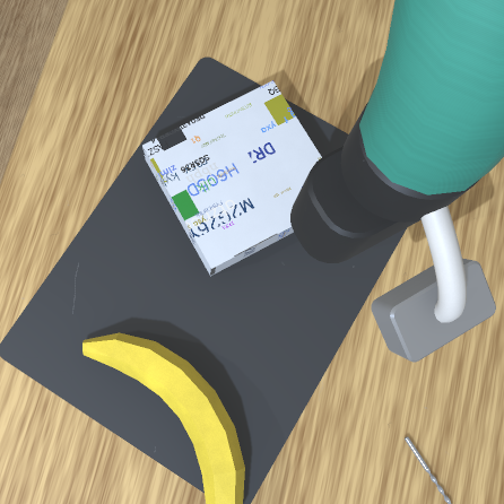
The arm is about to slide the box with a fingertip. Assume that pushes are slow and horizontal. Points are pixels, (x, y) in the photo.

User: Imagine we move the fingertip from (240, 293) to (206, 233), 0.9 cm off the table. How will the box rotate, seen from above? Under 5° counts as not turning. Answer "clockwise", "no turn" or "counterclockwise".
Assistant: clockwise
